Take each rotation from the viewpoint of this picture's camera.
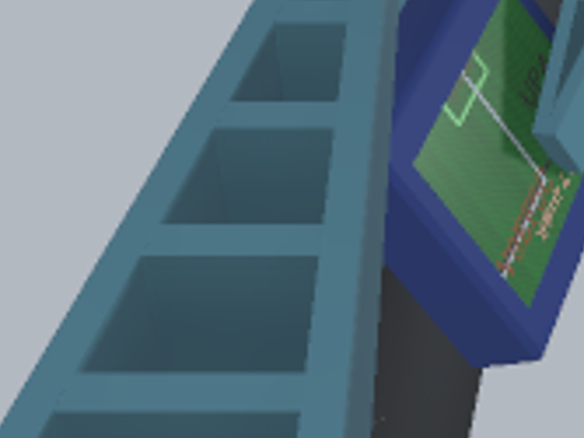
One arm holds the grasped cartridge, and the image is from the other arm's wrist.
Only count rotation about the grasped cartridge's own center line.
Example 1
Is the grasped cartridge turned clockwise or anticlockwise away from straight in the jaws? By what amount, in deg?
Anticlockwise, 20.3°
